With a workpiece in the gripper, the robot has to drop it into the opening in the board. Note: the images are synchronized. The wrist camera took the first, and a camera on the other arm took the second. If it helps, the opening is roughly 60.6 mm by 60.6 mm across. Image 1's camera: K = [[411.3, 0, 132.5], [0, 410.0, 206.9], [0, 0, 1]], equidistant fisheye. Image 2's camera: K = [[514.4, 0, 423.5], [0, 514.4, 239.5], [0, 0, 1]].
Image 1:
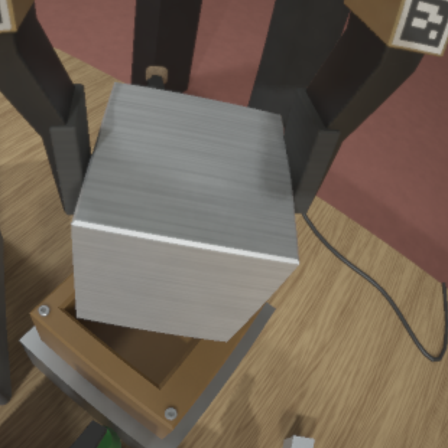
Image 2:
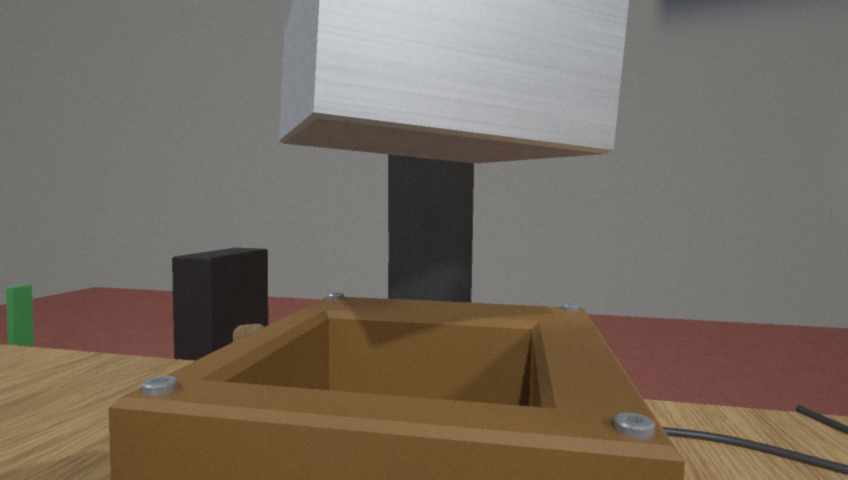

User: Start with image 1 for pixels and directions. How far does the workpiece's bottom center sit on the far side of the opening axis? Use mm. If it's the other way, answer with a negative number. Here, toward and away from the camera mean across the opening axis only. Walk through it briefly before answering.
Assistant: Image 1: bottom at (161, 265), opening at (148, 302)
Image 2: bottom at (422, 148), opening at (405, 344)
Let g be the gap along the axis, d the offset away from image 1's camera, and s the offset to the right in image 1
s ≈ 2.1 mm
In image 1 it looks 15.5 mm out along the axis: 0.43 g + 0.9 d - 0.01 s = 15.5
In image 2 it looks 42.9 mm out along the axis: 0.96 g + 0.26 d + 0.07 s = 42.9
Solving: g = 45.8 mm, d = -4.6 mm
Final answer: -4.6
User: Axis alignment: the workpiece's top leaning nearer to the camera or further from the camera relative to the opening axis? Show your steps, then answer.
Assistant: If it were straight, the workpiece would be seen about 31° from end-on
It's seen about 29° from end-on
Its top leans 31 - 29 = 2° nearer to the camera, so its bottom points further from the camera
Final answer: Nearer
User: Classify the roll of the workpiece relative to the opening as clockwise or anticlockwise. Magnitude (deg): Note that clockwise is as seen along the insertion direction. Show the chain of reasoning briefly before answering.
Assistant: Across its bottom, its midline runs from (93, 253) to (227, 276)
Matched to the opening, that would run from (109, 226) to (216, 307)
So it's rolled about 31° anticlockwise
Final answer: Anticlockwise, 31°
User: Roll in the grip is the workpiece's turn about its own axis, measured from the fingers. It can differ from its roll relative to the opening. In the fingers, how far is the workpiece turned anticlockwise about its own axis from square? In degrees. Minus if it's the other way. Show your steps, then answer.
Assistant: Across its bottom, its midline runs from (93, 253) to (227, 276)
Square in the fingers, that would run from (92, 262) to (227, 268)
So it's rolled about 8° clockwise
Final answer: -8
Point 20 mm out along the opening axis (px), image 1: (152, 284)
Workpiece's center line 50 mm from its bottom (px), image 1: (186, 189)
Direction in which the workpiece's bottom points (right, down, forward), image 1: [-0.10, 0.58, 0.81]
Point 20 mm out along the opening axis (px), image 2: (406, 260)
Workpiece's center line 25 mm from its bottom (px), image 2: (430, 32)
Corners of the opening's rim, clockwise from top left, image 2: (215, 377), (329, 311), (531, 322), (543, 403)
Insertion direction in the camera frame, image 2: [-0.01, 1.00, 0.07]
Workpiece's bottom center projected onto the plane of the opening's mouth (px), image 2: (419, 348)
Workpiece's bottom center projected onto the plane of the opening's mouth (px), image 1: (151, 311)
